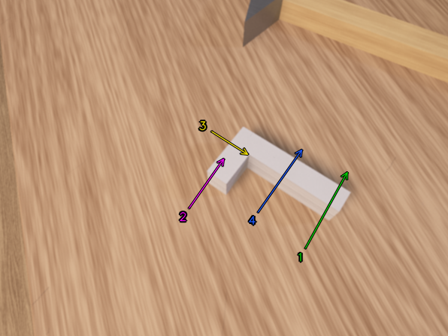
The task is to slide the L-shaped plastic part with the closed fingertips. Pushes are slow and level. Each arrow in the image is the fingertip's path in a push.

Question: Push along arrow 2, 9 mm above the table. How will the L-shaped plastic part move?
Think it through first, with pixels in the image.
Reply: The push goes from (189, 208) to (223, 159).
In the image, it goes mostly up.
The center of mass is at (271, 171).
The push's line passes left of the center of mass.
Pushing up, left of the center of mass, turns it clockwise.
Answer: It slides, and turns clockwise by about 20° (seen from above).
